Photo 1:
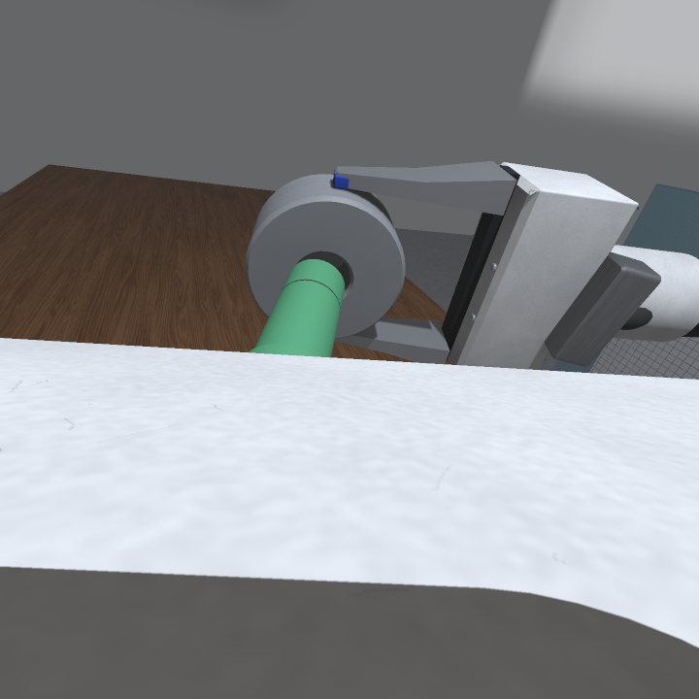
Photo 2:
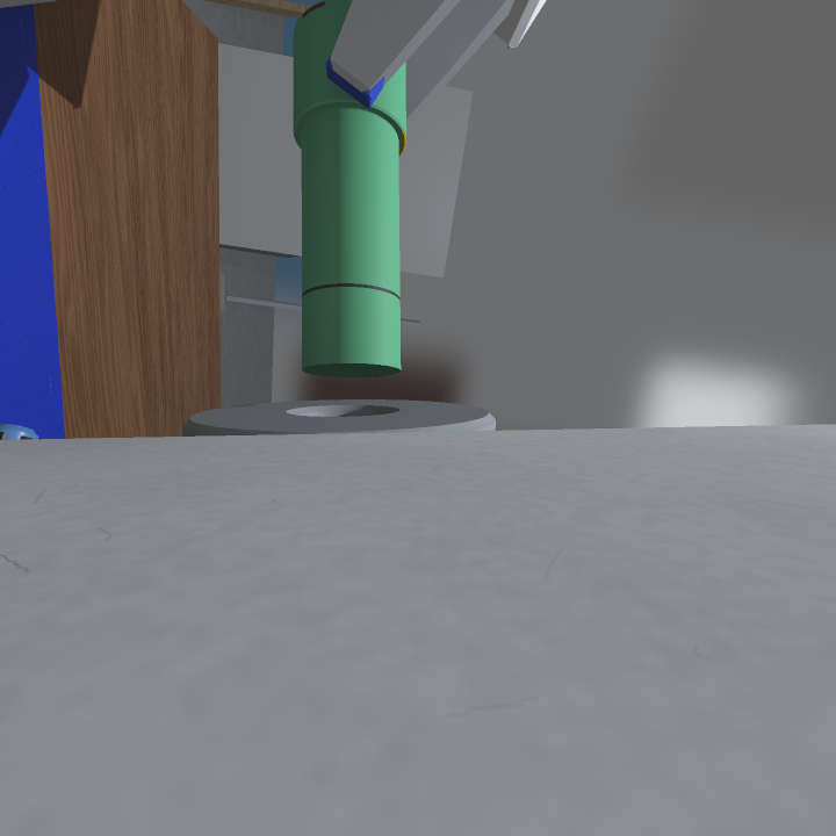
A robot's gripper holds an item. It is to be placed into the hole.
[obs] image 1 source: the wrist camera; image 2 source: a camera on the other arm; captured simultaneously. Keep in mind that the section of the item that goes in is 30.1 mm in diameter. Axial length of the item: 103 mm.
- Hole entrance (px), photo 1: (323, 279)
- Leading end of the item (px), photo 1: (316, 286)
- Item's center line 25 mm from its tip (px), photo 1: (307, 311)
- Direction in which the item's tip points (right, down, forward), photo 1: [0.09, -0.61, 0.78]
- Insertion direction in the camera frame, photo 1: [-0.07, -0.64, 0.76]
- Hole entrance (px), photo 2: (344, 410)
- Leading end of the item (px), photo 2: (352, 371)
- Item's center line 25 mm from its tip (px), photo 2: (351, 291)
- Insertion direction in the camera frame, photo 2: [0.00, 0.99, 0.12]
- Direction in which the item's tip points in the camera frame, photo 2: [0.01, 1.00, -0.04]
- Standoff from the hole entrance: 12 mm
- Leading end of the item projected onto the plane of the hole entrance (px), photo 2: (352, 408)
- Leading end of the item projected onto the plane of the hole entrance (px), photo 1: (316, 275)
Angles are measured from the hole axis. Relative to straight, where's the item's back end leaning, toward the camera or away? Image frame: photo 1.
It's leaning toward the camera.
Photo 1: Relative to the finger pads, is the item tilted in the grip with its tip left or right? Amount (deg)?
9° right
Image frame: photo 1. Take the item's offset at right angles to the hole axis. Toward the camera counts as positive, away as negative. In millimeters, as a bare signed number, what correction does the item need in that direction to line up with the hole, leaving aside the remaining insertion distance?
-3
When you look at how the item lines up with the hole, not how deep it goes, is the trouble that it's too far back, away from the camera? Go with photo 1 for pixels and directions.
No
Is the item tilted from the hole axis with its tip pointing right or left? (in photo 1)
Right
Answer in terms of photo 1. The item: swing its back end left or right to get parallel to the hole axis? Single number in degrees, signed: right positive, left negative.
9
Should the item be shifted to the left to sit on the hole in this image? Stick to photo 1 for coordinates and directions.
No
